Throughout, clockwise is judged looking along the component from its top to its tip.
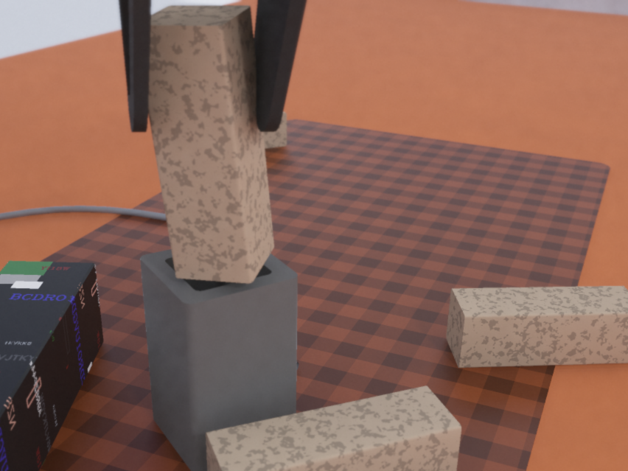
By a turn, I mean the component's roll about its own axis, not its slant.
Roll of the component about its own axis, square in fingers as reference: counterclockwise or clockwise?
Clockwise
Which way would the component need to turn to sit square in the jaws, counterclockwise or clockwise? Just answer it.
Counterclockwise
